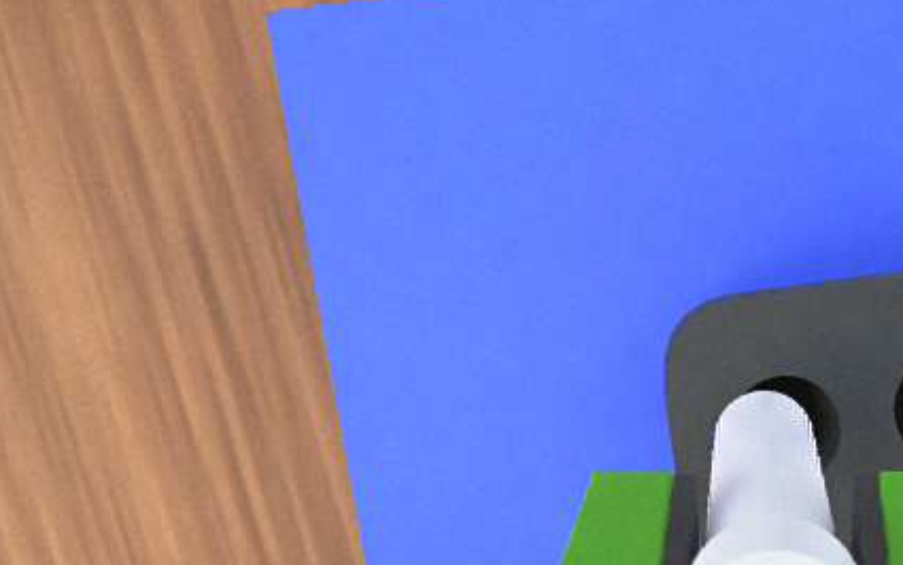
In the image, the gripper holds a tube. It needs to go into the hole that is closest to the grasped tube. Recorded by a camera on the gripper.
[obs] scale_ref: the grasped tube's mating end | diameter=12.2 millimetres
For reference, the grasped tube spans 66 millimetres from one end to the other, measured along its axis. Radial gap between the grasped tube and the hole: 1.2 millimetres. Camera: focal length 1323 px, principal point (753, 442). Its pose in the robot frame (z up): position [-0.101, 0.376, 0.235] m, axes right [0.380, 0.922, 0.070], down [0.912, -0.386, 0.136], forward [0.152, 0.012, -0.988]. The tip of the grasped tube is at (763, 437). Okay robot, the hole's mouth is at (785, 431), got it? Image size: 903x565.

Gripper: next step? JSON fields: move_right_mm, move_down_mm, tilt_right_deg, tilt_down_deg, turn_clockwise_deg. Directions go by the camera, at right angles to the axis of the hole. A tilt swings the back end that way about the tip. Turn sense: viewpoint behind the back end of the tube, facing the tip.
{"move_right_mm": 3.3, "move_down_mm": 0.2, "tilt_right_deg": 4, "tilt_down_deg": -6, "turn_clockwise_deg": 0}

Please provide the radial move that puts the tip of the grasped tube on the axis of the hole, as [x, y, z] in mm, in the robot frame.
[1.4, 3.0, 0.0]

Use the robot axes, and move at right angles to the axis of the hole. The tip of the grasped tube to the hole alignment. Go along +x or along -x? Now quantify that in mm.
1 mm +x

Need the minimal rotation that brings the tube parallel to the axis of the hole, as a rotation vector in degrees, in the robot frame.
[-6, -4, 0]

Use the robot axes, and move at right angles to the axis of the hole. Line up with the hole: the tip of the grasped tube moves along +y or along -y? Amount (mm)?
3 mm +y

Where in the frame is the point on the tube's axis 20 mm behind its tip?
(766, 480)

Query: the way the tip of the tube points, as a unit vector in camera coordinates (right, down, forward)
[-0.01, -0.24, 0.97]

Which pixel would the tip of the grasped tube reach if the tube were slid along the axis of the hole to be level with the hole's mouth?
(759, 430)
